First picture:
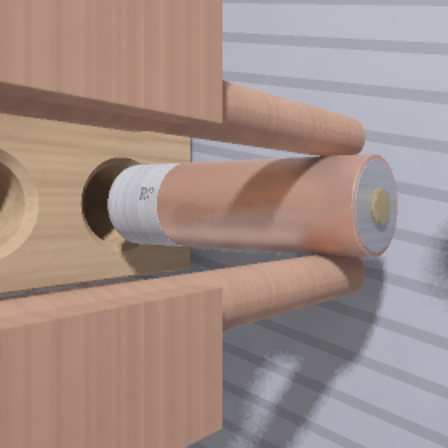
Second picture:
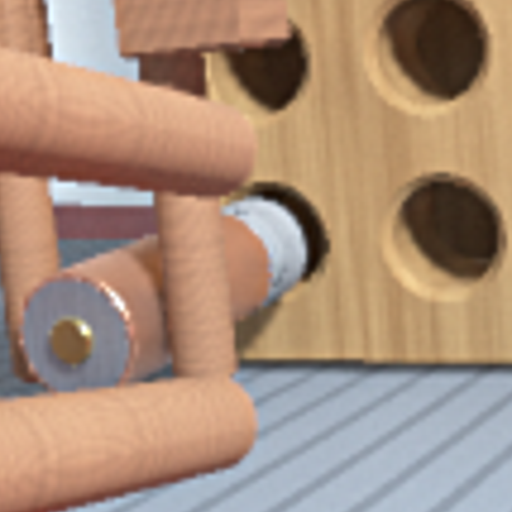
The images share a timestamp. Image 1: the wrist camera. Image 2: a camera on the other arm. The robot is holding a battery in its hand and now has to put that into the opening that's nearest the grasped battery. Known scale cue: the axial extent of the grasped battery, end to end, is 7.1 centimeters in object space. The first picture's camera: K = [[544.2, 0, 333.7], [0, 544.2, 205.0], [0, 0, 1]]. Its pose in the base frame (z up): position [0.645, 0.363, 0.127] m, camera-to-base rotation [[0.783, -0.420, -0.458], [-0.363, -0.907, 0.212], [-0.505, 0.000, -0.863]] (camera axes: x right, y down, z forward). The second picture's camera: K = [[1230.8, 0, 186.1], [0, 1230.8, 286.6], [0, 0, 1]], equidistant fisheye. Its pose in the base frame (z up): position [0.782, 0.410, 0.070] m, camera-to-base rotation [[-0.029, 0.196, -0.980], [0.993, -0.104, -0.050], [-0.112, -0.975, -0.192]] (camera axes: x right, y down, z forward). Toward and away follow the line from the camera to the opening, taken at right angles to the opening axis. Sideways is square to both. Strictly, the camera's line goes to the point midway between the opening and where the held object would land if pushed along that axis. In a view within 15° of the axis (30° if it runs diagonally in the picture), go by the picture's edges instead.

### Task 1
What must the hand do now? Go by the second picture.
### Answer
It's lined up and straight, so push it straight in.
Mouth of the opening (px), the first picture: (123, 204)
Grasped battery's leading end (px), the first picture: (140, 204)
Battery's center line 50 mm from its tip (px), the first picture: (296, 205)
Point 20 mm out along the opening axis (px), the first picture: (176, 204)
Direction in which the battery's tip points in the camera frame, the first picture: [-0.86, -0.01, 0.51]
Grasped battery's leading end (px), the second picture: (257, 249)
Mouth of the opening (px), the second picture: (270, 242)
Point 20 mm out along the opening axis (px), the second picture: (230, 262)
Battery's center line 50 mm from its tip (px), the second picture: (137, 308)
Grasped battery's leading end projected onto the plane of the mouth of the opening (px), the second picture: (270, 243)
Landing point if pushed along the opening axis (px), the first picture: (124, 204)
